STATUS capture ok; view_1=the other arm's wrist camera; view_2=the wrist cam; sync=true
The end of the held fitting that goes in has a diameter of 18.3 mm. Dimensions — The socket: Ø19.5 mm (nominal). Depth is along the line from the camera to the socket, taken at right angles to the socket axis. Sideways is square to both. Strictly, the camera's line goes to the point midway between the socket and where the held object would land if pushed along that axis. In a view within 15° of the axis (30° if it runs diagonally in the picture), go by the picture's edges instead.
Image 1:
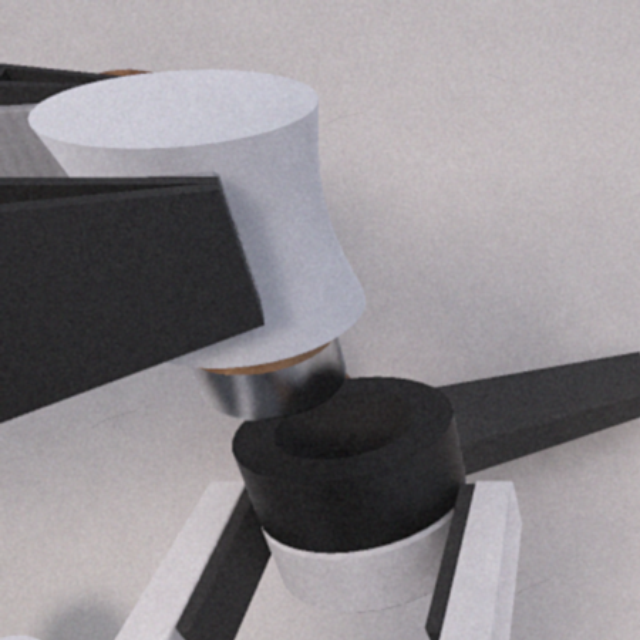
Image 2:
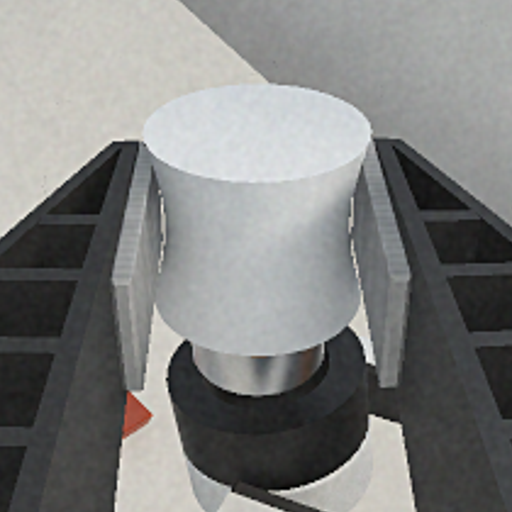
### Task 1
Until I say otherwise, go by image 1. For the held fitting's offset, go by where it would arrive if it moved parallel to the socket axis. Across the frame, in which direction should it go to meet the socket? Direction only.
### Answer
right
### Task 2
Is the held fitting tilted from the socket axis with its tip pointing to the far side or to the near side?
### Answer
Far side
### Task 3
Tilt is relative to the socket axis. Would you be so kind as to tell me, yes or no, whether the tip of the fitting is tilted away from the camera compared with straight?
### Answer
Yes
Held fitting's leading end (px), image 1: (277, 383)
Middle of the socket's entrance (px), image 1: (345, 423)
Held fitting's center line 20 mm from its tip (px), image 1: (228, 240)
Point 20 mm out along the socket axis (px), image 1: (307, 288)
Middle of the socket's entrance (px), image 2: (265, 364)
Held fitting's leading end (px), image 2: (258, 354)
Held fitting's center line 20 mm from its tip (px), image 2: (257, 233)
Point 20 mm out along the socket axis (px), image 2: (248, 254)
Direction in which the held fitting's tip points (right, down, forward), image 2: [-0.01, 0.89, 0.46]
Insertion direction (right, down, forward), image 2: [0.11, 0.88, 0.46]
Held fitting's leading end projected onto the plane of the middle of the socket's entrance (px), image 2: (264, 395)
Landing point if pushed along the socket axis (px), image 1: (293, 432)
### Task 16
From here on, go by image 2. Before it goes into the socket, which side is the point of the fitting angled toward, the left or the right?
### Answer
It's angled toward the left.
